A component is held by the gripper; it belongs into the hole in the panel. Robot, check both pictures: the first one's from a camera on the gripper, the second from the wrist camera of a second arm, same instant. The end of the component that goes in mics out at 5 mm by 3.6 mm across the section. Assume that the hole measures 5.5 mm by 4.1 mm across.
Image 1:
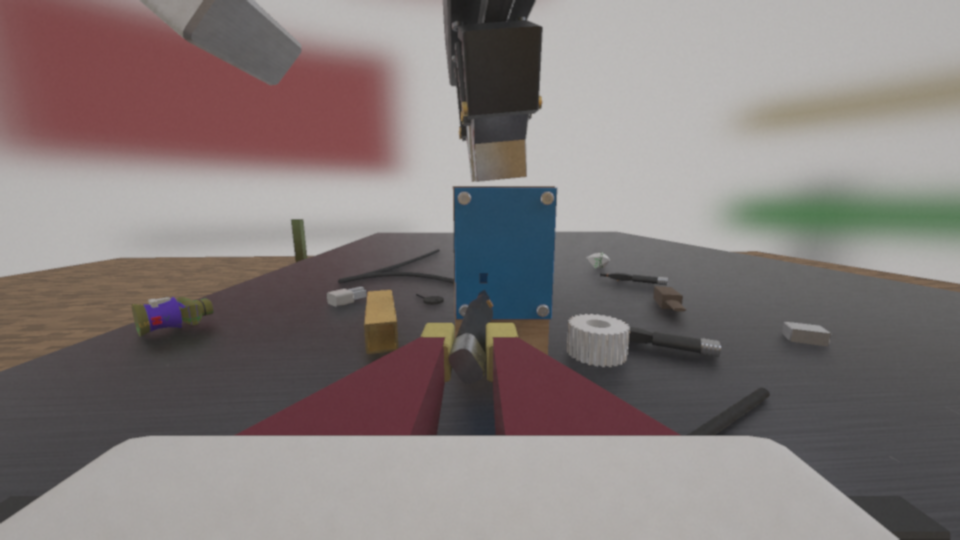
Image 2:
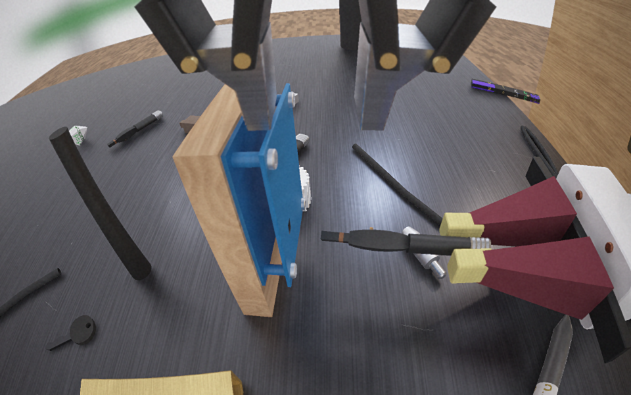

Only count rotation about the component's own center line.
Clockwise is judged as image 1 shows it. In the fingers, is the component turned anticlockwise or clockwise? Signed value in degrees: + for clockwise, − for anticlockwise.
-31
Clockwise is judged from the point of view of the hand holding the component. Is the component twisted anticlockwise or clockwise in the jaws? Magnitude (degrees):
31° anticlockwise
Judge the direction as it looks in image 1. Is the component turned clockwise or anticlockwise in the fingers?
anticlockwise
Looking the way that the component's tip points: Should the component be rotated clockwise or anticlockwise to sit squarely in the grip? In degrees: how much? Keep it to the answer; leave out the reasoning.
31° clockwise
